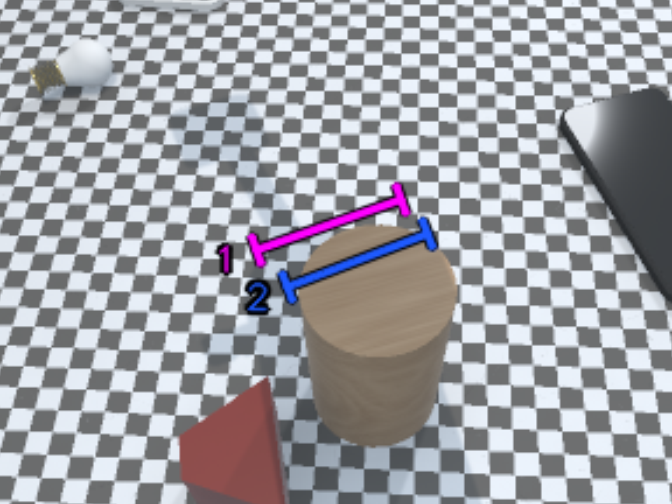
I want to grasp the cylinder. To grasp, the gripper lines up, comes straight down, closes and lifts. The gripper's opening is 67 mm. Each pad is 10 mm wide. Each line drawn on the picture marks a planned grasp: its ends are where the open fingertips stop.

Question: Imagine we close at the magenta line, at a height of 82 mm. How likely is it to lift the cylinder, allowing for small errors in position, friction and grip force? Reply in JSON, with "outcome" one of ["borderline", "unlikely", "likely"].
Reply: {"outcome": "unlikely"}
